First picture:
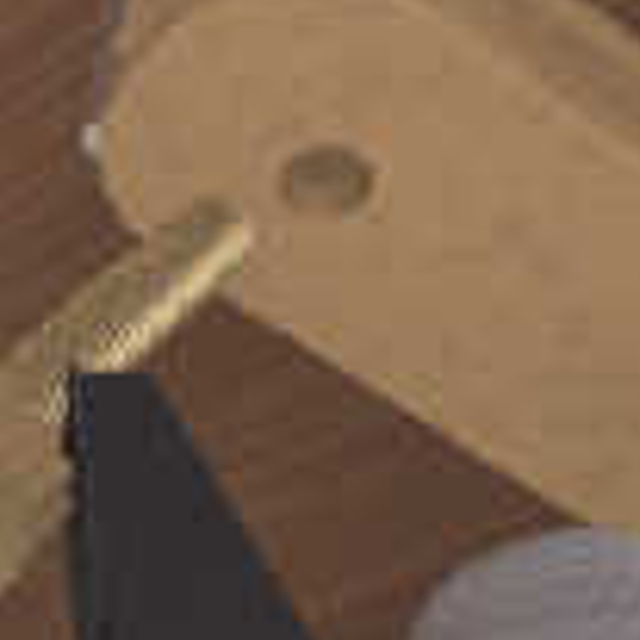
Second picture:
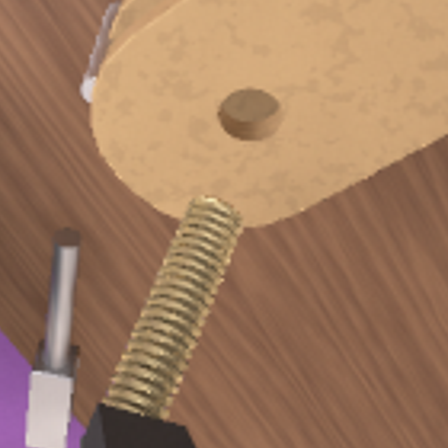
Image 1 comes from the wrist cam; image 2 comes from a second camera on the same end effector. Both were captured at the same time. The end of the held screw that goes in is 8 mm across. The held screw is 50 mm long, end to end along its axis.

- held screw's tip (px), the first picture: [219, 230]
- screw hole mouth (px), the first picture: [325, 182]
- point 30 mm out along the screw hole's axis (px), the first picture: [318, 405]
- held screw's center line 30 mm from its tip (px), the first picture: [58, 372]
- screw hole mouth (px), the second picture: [250, 115]
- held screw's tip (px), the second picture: [217, 211]
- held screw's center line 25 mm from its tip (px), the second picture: [143, 387]
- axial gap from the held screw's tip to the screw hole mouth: 10.3 mm
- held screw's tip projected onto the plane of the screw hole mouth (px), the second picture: [219, 164]
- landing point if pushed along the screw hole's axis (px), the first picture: [226, 161]
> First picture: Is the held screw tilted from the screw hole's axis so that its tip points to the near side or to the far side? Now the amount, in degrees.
far side, 16 degrees
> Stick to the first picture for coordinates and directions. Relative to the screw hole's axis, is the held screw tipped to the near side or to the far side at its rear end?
near side
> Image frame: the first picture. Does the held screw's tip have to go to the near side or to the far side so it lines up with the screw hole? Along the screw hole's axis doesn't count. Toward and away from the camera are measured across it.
far side
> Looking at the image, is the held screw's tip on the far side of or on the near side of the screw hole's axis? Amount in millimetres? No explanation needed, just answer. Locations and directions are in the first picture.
near side, 2.5 mm
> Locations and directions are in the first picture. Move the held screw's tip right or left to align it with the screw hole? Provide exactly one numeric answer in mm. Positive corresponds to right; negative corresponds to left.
9.6
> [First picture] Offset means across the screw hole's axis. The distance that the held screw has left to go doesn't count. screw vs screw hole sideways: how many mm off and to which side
9.6 mm, left
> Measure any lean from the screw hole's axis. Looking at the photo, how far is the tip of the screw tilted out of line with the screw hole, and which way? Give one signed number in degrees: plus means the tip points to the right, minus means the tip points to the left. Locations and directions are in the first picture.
23°
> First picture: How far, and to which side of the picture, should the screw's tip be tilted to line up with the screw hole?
23° to the left
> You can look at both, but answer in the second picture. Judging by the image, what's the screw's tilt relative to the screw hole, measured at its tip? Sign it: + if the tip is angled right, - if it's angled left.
19°
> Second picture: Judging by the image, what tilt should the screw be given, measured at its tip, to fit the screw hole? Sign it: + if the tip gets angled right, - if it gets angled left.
-19°
